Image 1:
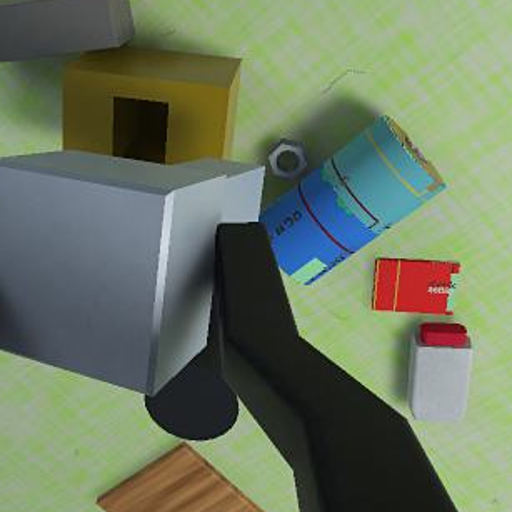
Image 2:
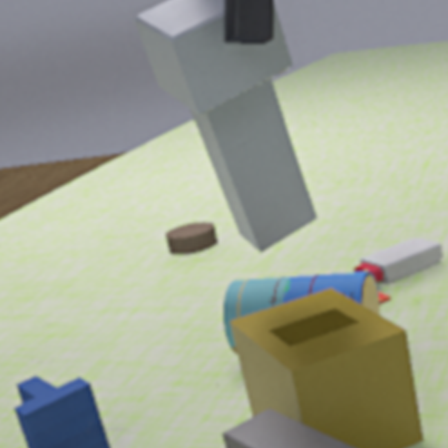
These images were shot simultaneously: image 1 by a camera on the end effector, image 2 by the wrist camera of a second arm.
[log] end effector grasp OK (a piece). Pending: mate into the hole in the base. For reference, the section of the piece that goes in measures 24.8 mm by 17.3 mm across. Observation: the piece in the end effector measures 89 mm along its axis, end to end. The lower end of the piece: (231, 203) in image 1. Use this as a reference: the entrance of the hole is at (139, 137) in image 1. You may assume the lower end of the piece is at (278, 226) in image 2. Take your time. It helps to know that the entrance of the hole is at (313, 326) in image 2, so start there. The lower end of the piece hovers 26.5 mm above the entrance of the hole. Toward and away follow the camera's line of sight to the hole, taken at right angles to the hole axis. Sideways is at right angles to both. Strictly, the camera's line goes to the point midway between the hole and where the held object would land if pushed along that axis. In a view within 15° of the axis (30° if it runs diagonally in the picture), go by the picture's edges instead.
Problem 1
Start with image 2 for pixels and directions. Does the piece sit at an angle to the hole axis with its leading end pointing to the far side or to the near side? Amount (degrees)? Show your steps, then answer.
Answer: If it were straight, the piece would be seen about 74° from end-on
It's seen about 57° from end-on
Its tail end leans 74 - 57 = 17° to the near side, so its leading end points to the far side
=> far side, 17°
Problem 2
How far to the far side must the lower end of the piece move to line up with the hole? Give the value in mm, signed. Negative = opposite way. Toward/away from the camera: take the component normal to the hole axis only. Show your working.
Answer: Image 2: leading end at (278, 226), hole at (313, 326)
Image 1: leading end at (231, 203), hole at (139, 137)
Let g be the gap along the axis, d the offset away from image 2's camera, and s the offset to the right in image 2
s ≈ -5.6 mm
In image 2 it looks 37.7 mm out along the axis: 0.92 g + 0.38 d = 37.7
In image 1 it looks 33.1 mm across the axis (right is positive): 0.98 d + 0.18 s = 33.1
Solving: g = 26.6 mm, d = 34.8 mm
=> -34.8
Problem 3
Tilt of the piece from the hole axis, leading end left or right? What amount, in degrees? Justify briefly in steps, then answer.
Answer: Leading end at (278, 226)
50 mm back along its center line: (235, 108)
If it were straight, that would be at (255, 90)
The difference has a component of 21.7 px left
At about 2.91 px/mm, that's 21.7 / 2.91 = 7.5 mm
Its tail end leans asin(7.5 / 50) = 9° that way, so its leading end points right
=> right, 9°
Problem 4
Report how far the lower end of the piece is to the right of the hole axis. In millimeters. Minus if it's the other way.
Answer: -5.6
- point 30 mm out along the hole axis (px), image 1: (115, 170)
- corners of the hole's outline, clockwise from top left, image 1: (113, 96), (168, 102), (164, 176), (111, 169)
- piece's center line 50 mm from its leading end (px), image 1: (161, 233)
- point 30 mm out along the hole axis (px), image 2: (297, 242)
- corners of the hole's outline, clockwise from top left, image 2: (268, 330), (335, 307), (359, 322), (289, 346)
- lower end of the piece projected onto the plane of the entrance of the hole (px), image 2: (291, 294)
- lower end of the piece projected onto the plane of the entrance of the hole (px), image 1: (240, 170)
